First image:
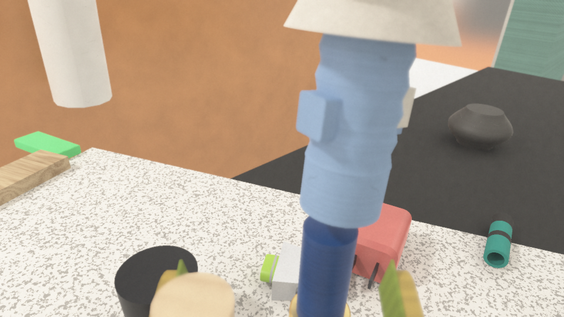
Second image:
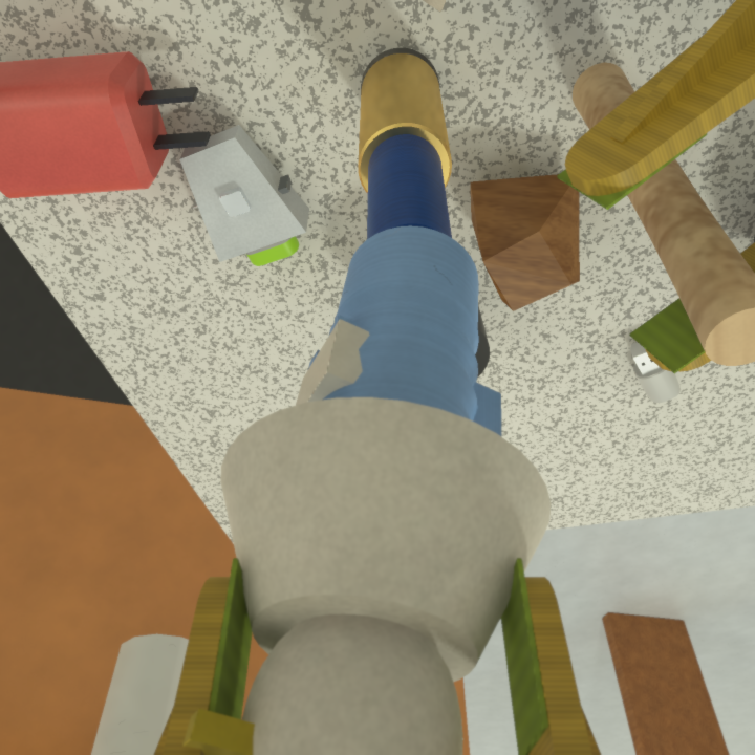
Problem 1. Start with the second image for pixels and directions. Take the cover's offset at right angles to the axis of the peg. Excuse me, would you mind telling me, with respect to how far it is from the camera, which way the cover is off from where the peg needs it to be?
Too near the camera

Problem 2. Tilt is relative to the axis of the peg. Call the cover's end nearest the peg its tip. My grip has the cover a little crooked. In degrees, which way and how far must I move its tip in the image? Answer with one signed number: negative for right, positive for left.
6.9°

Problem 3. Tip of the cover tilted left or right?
Right

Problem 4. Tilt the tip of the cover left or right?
Left
